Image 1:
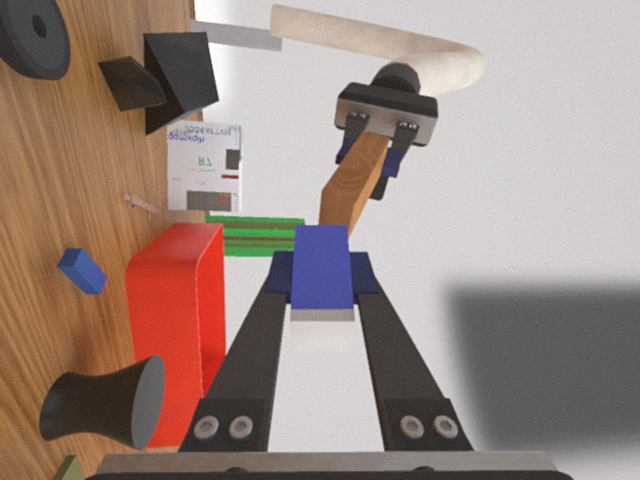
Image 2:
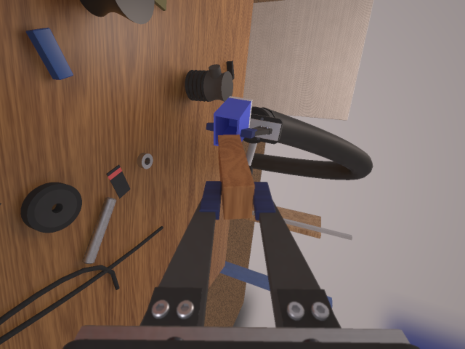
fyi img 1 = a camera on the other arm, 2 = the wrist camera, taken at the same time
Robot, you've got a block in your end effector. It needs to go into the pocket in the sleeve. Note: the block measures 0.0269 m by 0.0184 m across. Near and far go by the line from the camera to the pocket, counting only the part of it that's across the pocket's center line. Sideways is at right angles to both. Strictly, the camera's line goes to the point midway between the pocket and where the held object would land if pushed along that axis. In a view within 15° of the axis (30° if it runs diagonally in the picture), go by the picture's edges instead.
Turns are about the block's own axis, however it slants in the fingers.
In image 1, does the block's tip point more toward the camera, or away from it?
Toward

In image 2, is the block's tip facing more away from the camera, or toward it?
Away
